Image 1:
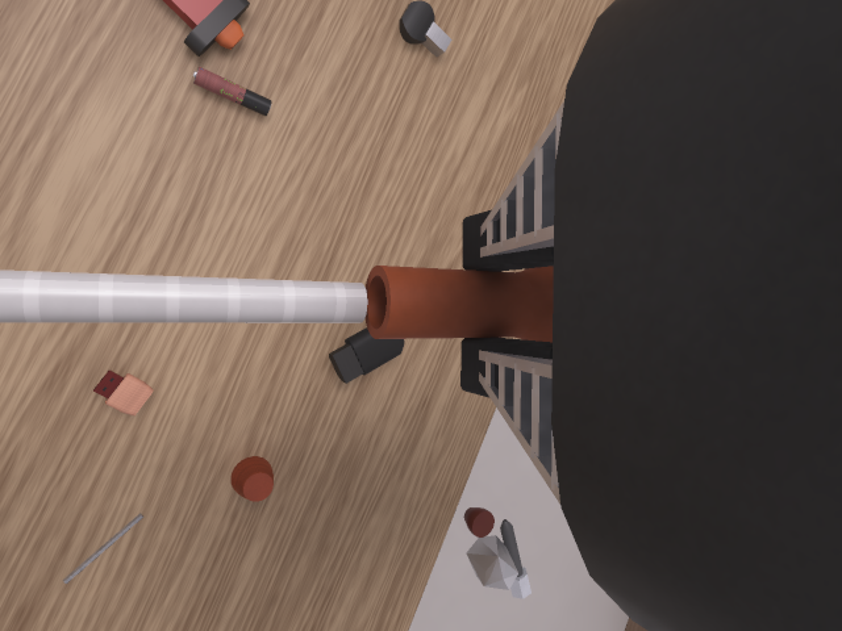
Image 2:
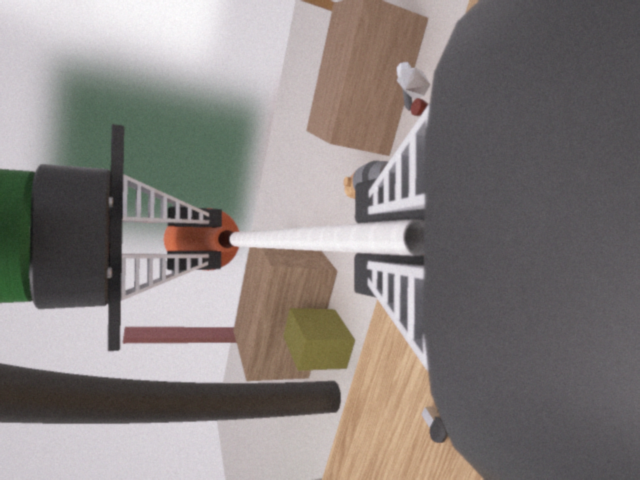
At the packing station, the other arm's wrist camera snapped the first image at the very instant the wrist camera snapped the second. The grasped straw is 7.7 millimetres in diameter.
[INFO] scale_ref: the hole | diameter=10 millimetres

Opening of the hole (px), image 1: [376, 302]
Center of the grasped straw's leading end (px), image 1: [360, 302]
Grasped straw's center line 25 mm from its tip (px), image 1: [220, 300]
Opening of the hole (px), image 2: [227, 239]
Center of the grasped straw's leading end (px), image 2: [237, 239]
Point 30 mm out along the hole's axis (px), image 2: [241, 239]
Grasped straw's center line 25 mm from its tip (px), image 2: [249, 238]
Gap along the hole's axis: 1.4 mm
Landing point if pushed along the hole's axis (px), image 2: [236, 239]
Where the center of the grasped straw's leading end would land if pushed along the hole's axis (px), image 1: [367, 303]
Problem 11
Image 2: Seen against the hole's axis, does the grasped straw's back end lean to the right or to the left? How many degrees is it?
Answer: 0°
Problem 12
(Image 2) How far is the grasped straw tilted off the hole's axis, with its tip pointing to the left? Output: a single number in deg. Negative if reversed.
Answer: 0
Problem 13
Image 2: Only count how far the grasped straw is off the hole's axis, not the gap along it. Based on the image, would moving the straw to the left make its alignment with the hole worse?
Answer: No
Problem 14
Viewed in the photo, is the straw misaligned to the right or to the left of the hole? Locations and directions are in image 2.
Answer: Right
